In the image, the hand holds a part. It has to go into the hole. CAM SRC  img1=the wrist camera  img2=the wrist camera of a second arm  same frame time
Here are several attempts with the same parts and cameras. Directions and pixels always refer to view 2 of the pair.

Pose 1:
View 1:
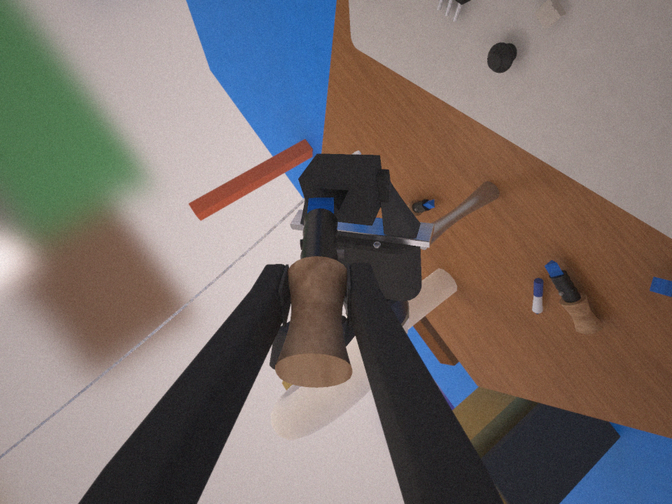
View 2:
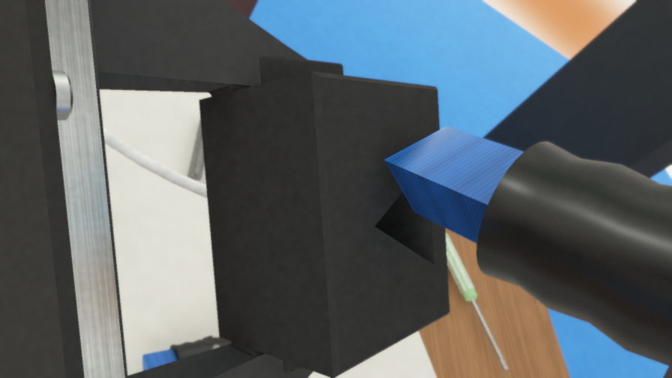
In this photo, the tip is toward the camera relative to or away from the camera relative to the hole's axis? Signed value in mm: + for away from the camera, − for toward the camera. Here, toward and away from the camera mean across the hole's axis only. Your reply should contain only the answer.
-4.0

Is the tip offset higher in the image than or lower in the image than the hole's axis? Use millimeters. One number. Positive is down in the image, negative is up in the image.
-7.7
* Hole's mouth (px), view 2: (414, 216)

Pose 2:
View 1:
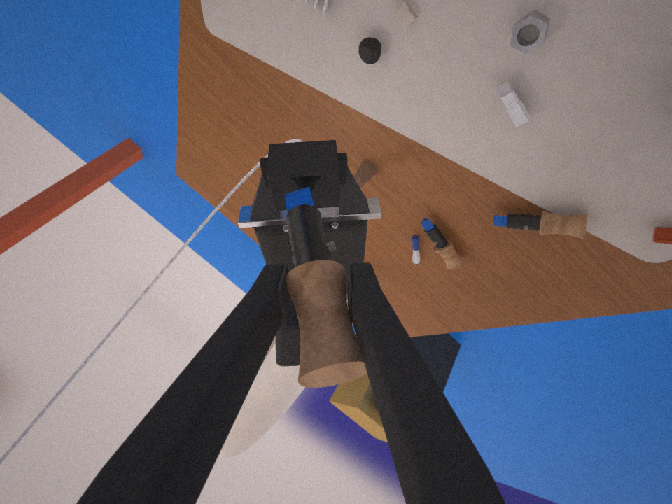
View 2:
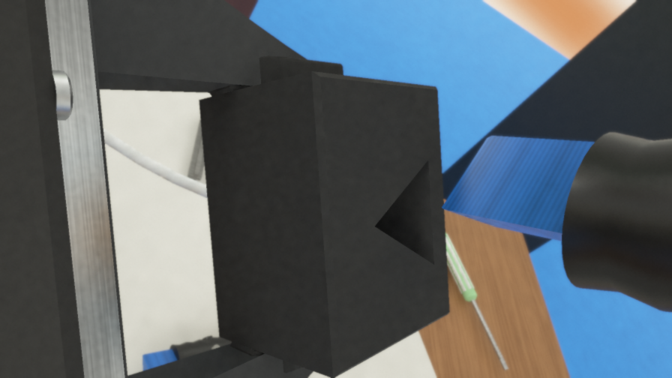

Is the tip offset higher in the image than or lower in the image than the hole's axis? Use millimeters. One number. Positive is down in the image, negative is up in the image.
-4.1
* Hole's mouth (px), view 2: (414, 216)

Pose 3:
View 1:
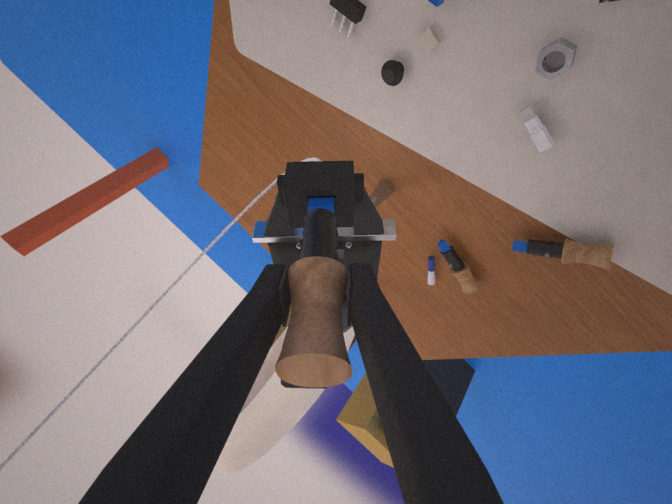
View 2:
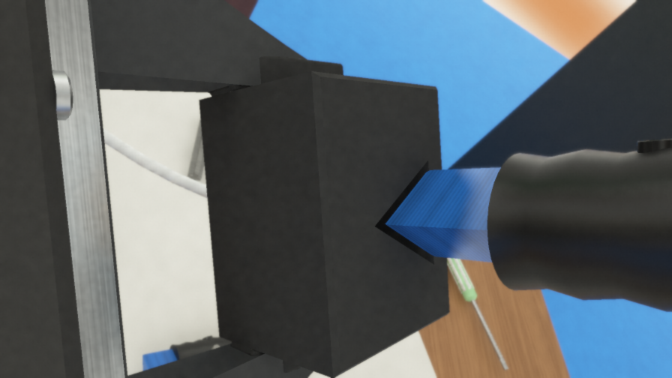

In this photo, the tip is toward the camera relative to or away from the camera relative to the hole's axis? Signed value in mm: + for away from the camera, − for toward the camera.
0.0

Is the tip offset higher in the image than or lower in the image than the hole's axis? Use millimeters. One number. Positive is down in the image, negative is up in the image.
0.0
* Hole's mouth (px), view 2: (414, 216)

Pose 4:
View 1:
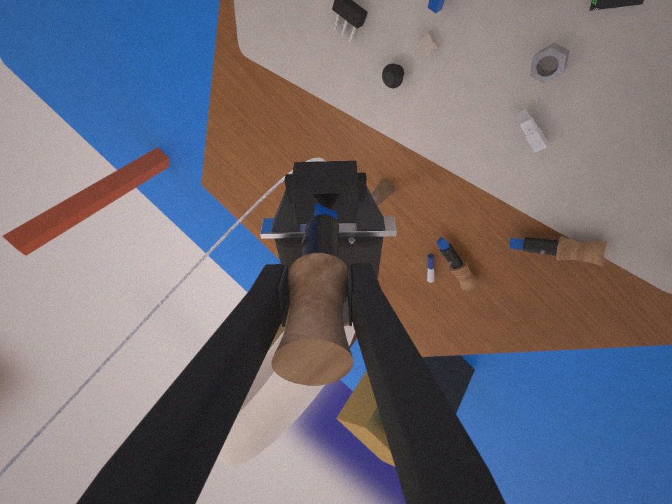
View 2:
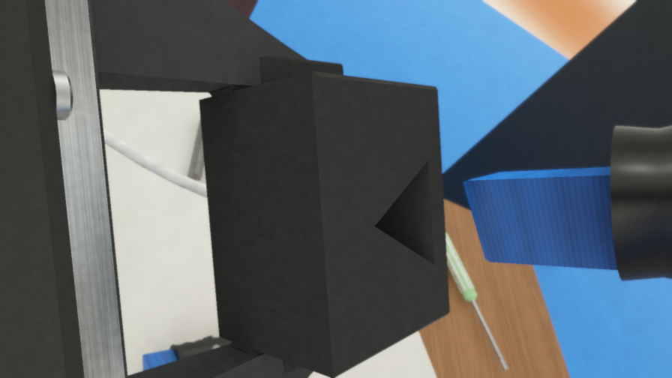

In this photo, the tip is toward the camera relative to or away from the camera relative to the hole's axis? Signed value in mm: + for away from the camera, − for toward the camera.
-0.1

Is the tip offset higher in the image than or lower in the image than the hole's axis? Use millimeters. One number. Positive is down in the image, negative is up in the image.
-2.1
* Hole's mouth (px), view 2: (414, 216)

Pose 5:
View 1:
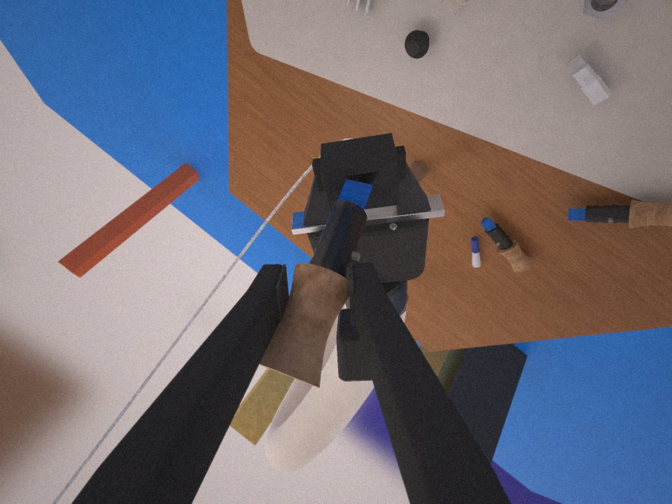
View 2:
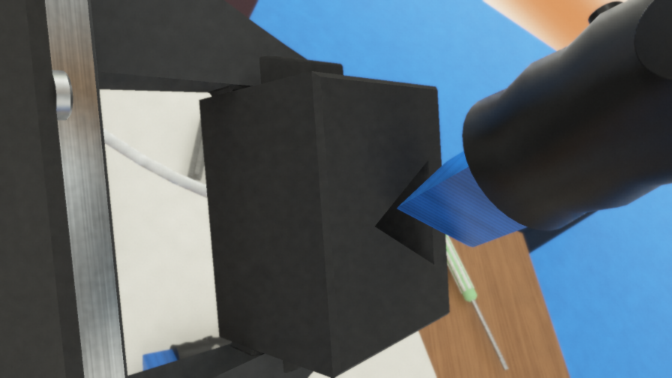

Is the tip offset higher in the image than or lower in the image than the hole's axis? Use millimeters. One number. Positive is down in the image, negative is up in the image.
-1.8
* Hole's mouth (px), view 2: (414, 216)
